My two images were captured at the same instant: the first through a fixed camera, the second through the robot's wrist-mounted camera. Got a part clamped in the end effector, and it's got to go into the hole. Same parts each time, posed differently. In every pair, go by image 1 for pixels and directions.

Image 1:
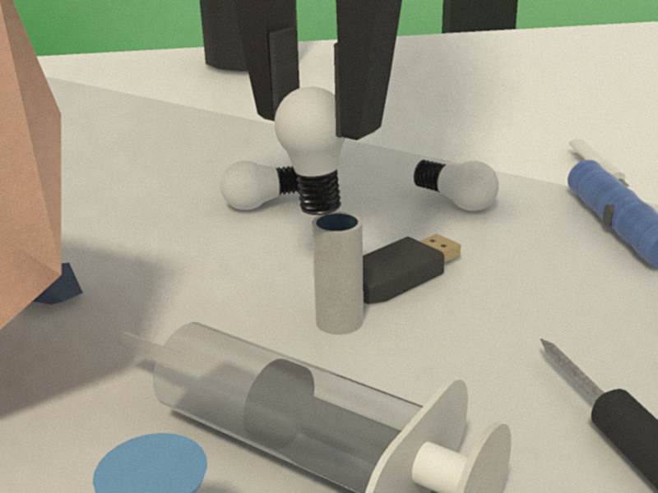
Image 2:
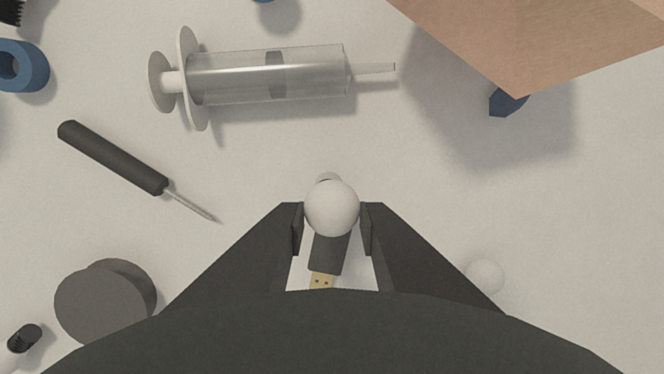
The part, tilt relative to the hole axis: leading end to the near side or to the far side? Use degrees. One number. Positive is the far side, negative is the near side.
-1
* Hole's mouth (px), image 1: (337, 222)
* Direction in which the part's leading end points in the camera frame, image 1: [0.10, 0.89, 0.44]

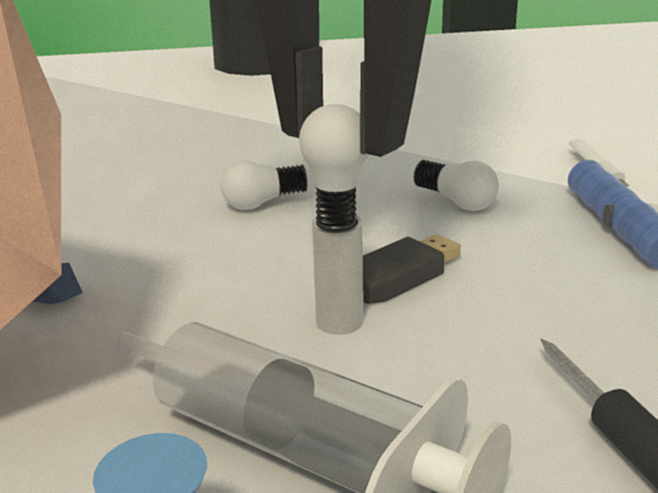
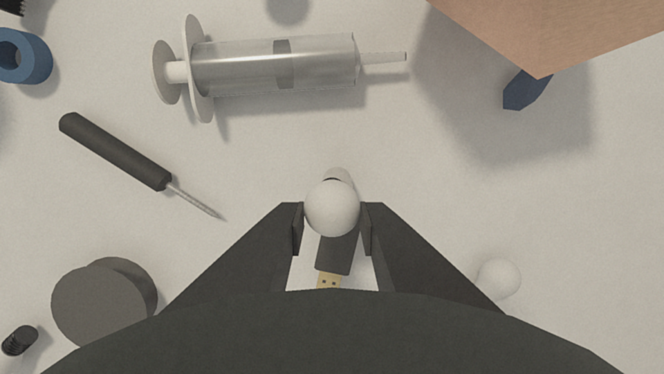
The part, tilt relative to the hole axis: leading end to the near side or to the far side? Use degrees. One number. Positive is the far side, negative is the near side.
-2
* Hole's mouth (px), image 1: (337, 222)
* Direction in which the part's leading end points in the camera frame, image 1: [0.01, 0.90, 0.43]

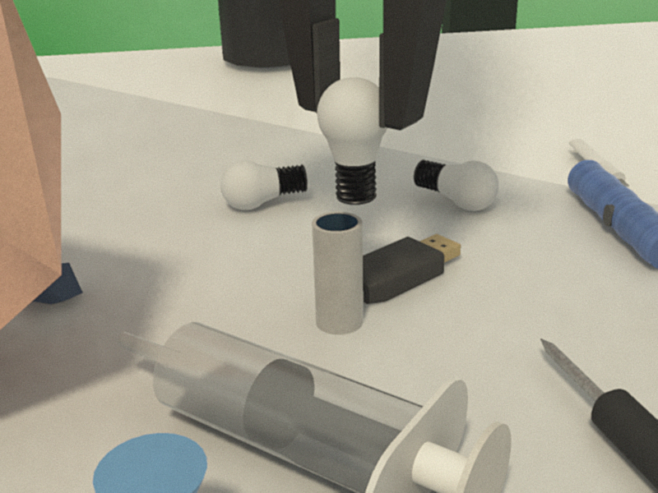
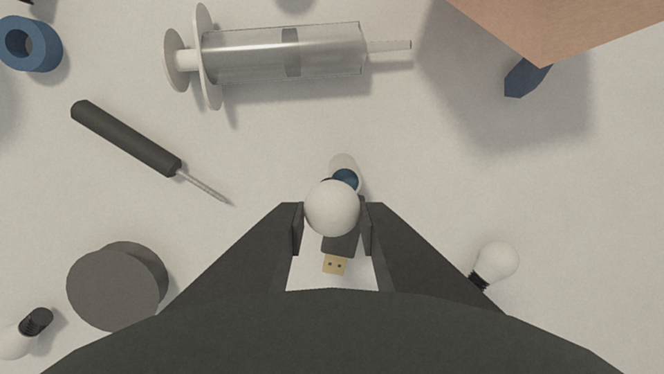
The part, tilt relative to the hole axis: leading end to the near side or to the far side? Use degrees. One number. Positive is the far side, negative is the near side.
-1
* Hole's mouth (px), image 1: (337, 222)
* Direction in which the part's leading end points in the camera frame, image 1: [0.04, 0.90, 0.44]

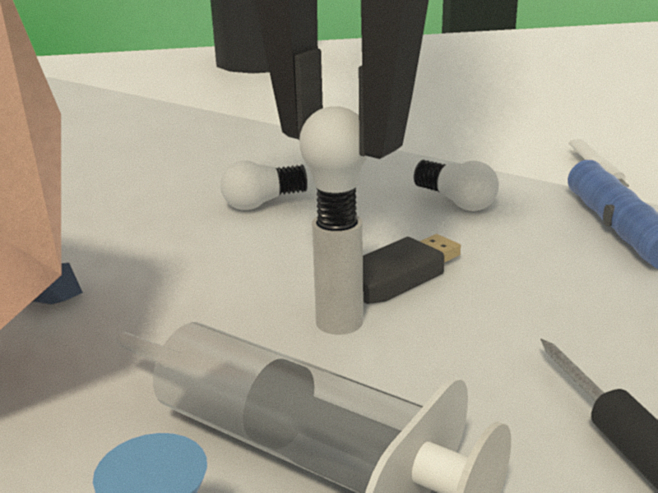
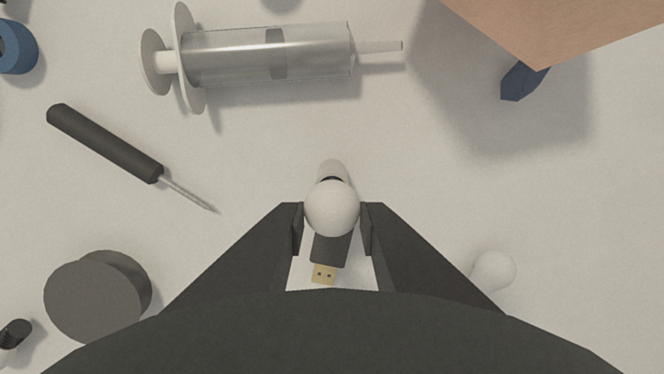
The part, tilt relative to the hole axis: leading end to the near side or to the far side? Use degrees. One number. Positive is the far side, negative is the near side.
0
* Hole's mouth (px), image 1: (337, 222)
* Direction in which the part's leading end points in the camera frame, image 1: [0.02, 0.89, 0.46]
